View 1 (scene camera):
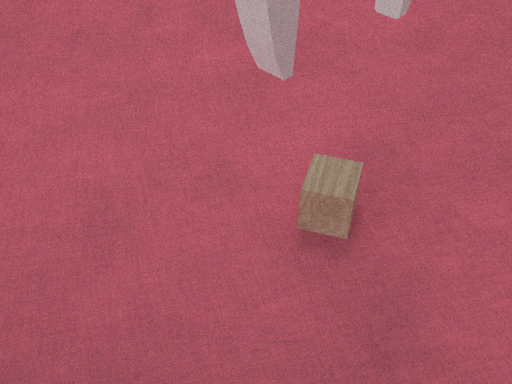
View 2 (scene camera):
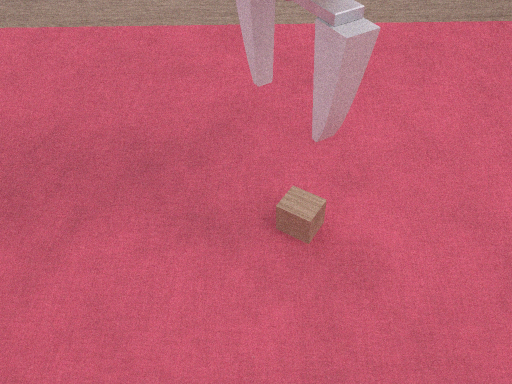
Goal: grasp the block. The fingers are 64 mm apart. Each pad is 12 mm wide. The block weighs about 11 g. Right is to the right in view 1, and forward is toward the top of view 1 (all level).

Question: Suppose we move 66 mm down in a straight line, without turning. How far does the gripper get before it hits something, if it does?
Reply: All the way
